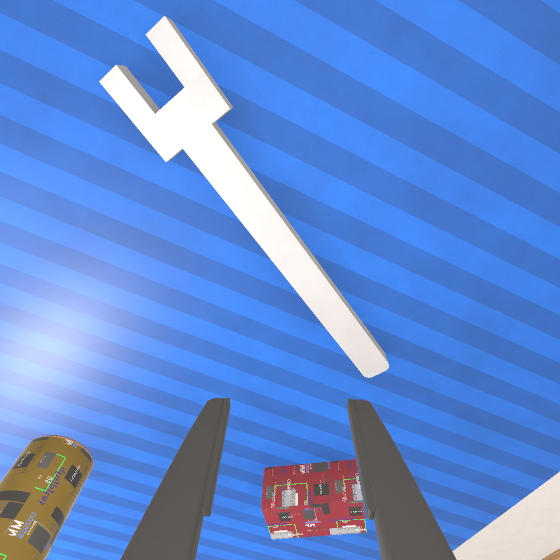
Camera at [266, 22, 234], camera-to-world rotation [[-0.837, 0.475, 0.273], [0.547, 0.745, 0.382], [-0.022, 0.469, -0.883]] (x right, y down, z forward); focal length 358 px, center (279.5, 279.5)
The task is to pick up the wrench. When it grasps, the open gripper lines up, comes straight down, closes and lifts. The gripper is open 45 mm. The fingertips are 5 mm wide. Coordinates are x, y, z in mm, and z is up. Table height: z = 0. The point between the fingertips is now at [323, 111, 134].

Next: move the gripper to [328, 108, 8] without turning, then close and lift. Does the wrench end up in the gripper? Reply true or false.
false
